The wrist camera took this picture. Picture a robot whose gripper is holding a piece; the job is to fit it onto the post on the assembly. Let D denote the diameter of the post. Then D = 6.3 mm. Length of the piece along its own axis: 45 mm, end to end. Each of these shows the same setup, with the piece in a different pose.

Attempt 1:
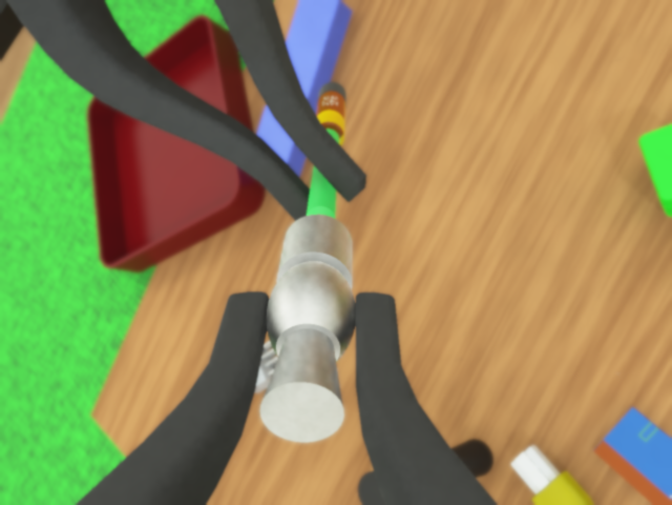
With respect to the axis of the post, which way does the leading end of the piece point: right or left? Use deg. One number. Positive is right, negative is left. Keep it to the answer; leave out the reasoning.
0
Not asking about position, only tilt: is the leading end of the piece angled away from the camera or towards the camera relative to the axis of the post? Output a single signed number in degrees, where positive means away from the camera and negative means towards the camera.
0
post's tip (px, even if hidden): (320, 222)
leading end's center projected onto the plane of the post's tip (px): (320, 222)
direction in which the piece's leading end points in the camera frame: [0.02, -0.52, 0.85]

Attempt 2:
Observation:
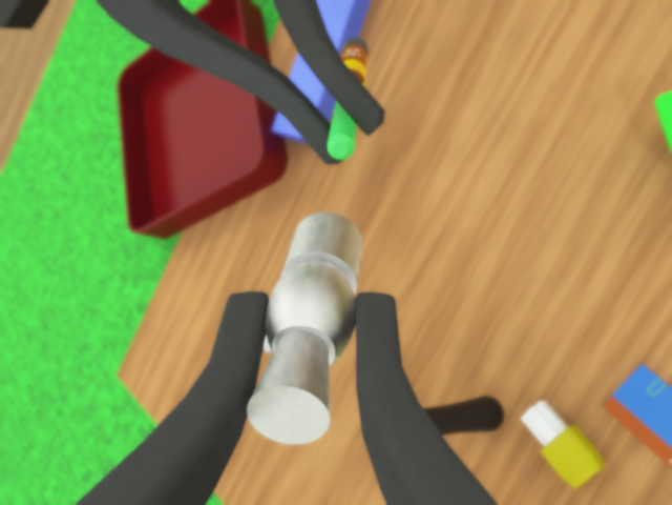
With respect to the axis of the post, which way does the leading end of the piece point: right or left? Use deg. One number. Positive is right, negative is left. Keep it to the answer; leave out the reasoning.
+3
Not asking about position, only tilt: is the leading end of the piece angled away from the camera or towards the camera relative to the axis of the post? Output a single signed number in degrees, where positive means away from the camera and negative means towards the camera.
-1
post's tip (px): (340, 149)
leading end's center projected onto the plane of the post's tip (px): (336, 184)
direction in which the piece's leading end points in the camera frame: [0.11, -0.55, 0.83]
